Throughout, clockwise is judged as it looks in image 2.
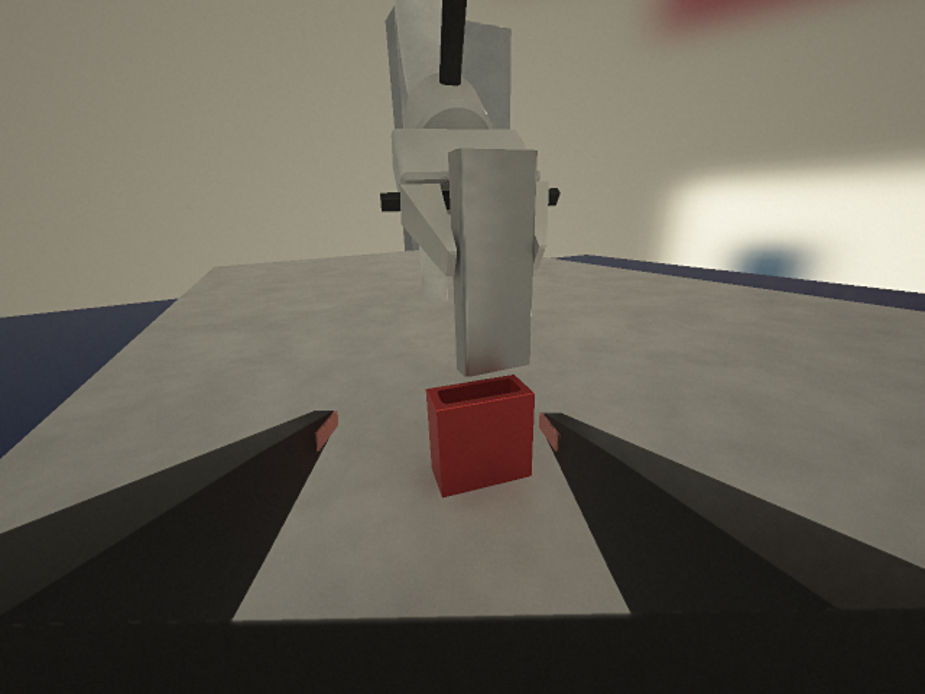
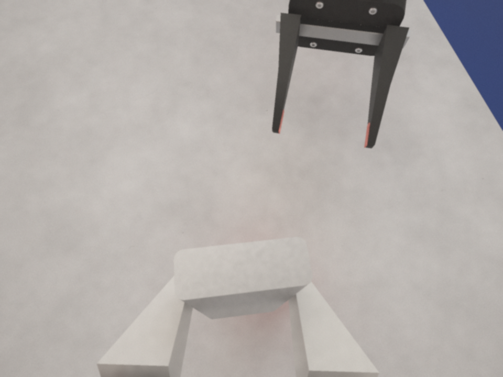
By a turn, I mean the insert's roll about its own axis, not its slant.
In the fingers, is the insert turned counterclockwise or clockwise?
Counterclockwise

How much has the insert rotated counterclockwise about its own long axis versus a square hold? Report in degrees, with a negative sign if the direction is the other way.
9
